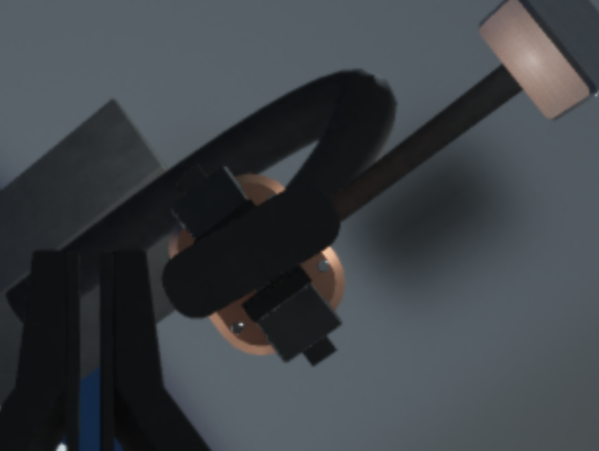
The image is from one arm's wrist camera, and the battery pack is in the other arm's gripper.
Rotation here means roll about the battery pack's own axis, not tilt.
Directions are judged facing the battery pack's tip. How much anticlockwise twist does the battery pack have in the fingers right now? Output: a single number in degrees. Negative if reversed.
-6.4

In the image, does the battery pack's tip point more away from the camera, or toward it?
toward
